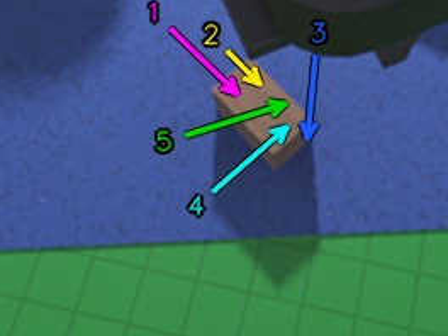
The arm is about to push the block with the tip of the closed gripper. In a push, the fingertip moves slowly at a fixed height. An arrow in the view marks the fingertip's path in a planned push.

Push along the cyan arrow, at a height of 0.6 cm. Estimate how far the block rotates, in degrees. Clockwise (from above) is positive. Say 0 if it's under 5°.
-50
